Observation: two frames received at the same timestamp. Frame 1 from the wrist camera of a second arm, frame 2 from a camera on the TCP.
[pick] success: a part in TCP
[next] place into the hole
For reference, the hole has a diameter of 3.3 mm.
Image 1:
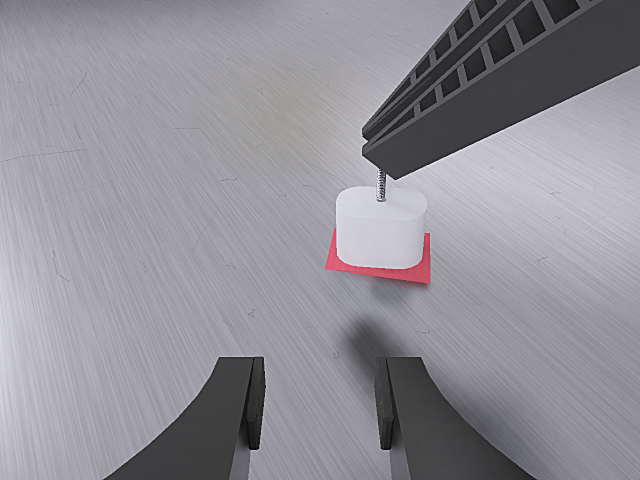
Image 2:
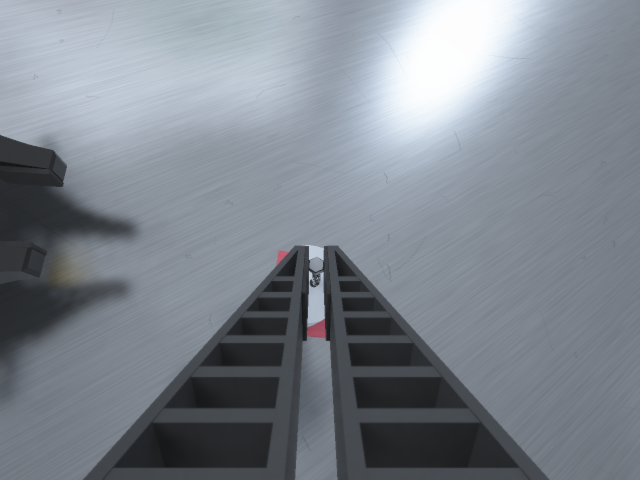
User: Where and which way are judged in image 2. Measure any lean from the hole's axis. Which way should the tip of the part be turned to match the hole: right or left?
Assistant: Left

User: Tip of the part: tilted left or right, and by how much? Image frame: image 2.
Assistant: Right by 11°

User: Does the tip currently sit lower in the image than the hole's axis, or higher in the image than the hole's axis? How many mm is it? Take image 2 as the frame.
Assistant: 0.3 mm higher
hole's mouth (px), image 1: (381, 199)
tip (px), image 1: (380, 197)
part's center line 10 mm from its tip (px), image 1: (381, 173)
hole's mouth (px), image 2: (313, 282)
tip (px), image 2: (316, 282)
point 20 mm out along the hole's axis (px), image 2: (325, 268)
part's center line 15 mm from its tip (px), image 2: (316, 271)
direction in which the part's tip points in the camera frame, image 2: [0.00, 0.36, 0.93]
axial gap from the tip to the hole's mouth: 0.4 mm
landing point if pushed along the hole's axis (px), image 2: (316, 282)
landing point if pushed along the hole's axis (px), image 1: (380, 198)
